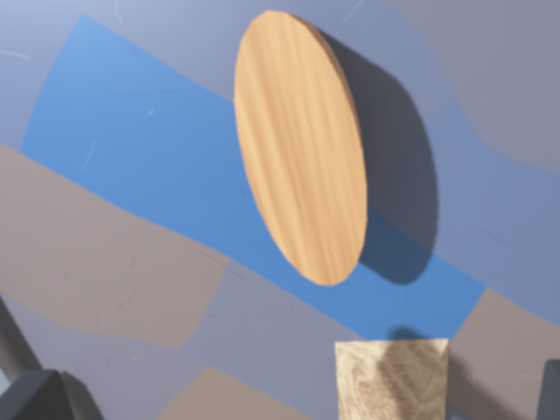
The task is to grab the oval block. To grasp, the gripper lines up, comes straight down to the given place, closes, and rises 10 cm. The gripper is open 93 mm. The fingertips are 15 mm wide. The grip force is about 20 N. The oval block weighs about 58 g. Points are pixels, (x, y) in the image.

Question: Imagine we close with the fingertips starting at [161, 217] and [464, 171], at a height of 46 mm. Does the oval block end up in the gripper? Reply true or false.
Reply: false
